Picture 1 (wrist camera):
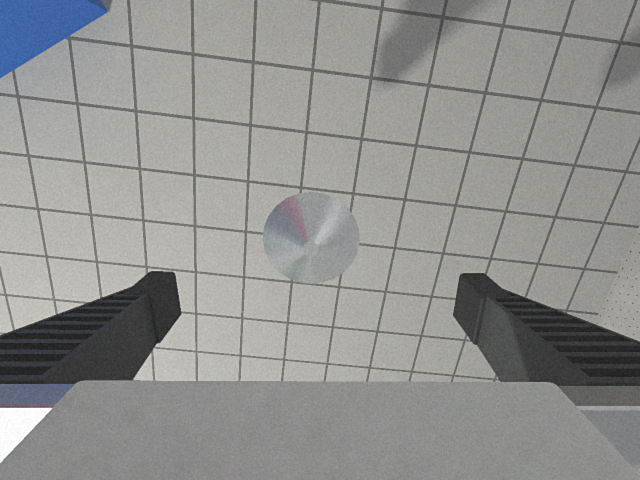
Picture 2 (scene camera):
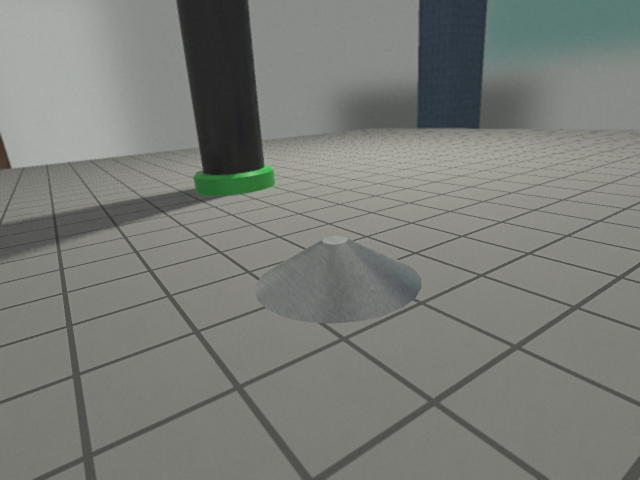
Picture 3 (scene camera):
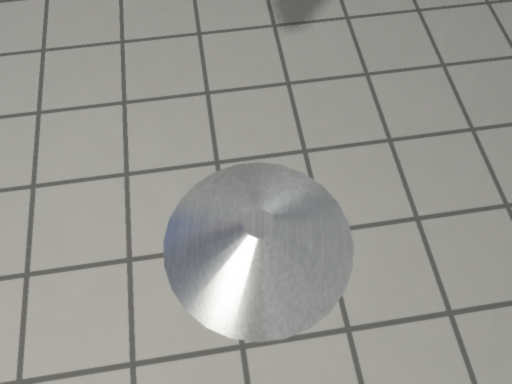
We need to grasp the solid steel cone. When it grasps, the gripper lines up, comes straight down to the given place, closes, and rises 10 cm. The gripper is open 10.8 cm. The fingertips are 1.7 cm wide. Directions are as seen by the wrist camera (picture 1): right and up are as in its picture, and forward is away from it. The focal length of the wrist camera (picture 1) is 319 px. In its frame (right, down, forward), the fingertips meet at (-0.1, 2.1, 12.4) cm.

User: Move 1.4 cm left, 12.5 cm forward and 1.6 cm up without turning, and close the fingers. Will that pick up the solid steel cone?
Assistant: No

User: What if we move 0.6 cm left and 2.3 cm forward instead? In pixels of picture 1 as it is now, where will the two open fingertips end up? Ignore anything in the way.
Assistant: (187, 285) and (420, 286)

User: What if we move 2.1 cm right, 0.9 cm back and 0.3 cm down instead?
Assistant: (227, 305) and (524, 307)
